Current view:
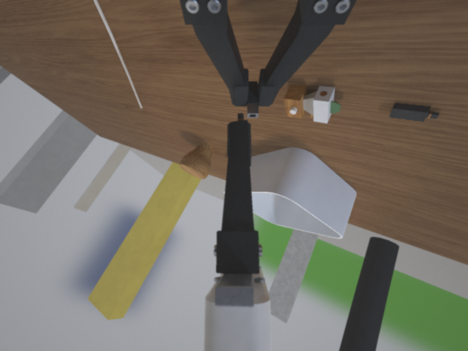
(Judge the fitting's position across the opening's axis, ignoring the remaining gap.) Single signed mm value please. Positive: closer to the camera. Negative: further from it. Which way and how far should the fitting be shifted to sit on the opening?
-2.7
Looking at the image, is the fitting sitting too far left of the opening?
Yes
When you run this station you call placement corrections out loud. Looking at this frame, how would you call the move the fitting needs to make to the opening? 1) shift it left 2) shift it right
2
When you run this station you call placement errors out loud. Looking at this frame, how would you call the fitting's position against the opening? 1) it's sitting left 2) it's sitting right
1
